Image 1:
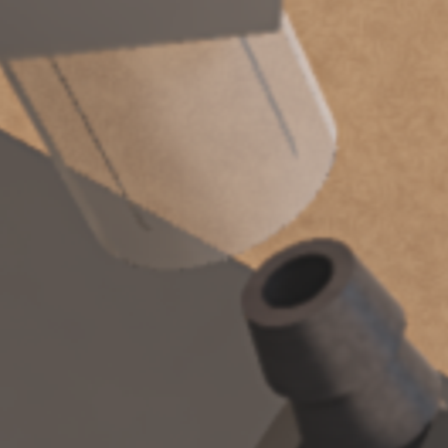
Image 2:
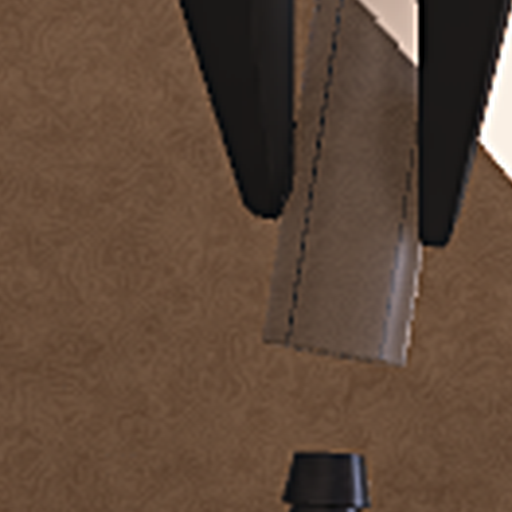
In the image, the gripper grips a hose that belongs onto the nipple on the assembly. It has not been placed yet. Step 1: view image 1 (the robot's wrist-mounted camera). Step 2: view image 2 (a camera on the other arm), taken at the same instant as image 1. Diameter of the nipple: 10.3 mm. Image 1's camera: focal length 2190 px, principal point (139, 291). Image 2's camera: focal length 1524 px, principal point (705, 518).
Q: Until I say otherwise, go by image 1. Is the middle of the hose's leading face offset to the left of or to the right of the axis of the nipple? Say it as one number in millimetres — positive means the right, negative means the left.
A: -1.3
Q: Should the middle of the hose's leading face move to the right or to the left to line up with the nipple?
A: Right
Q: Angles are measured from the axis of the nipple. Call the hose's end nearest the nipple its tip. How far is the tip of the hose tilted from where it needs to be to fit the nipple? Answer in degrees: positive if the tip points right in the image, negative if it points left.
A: -3°
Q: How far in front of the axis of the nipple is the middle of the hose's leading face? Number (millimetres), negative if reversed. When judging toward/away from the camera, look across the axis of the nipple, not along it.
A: 1.7
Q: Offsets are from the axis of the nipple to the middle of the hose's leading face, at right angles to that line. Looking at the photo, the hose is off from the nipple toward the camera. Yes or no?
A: Yes
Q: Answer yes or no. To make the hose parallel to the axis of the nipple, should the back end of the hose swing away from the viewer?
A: Yes
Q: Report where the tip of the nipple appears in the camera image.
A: (297, 280)
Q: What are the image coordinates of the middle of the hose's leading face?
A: (213, 176)
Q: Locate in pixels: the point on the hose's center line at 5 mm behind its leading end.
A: (183, 117)
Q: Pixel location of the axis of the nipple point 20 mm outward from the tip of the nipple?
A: (162, 43)
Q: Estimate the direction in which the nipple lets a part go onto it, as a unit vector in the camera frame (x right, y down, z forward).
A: [0.44, 0.70, 0.56]
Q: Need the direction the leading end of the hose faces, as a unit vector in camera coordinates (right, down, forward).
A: [0.38, 0.67, 0.63]
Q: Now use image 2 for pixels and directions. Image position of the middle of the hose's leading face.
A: (333, 355)
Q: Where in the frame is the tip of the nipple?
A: (330, 453)
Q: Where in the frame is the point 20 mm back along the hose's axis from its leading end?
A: (360, 182)
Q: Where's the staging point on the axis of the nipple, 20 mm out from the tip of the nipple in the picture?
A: (342, 282)
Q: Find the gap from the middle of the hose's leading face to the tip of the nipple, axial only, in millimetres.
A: 11.2
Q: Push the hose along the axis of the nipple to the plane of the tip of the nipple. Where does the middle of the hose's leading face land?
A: (326, 452)
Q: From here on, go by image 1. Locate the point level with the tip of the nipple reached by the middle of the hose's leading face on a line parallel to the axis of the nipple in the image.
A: (287, 304)
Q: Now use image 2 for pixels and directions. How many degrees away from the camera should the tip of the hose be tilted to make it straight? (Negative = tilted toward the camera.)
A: -3°
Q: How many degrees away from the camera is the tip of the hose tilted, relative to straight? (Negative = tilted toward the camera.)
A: 3°
